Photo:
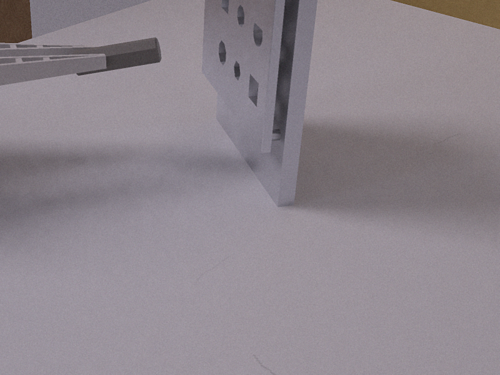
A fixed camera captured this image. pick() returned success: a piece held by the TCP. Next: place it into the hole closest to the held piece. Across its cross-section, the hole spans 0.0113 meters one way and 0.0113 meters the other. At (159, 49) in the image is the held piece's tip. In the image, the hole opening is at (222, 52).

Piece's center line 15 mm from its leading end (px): (127, 54)
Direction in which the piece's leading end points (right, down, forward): [0.99, -0.16, -0.04]
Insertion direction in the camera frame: [0.94, -0.11, 0.32]
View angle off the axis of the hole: 72°
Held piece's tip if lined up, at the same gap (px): (156, 56)
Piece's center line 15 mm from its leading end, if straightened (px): (127, 51)
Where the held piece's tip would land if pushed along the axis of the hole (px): (225, 45)
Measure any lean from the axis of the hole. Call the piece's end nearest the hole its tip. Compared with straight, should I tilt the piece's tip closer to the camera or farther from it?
Farther from the camera.
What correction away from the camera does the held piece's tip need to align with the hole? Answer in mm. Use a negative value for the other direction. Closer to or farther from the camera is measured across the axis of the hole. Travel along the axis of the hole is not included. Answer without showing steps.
+6
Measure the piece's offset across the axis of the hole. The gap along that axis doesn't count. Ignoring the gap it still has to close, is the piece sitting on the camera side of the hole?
Yes
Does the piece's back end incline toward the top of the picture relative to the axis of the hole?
No
